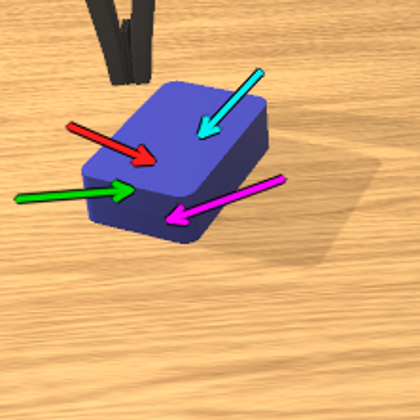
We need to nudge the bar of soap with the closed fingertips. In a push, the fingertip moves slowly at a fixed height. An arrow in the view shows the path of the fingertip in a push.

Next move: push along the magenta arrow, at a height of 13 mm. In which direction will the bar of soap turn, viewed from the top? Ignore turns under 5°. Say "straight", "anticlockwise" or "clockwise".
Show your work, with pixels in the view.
The push goes from [282, 179] to [169, 220].
In the view, it goes mostly left.
The center of mass is at [180, 157].
The push's line passes below the center of mass.
Pushing left, below the center of mass, turns it clockwise.
Answer: clockwise
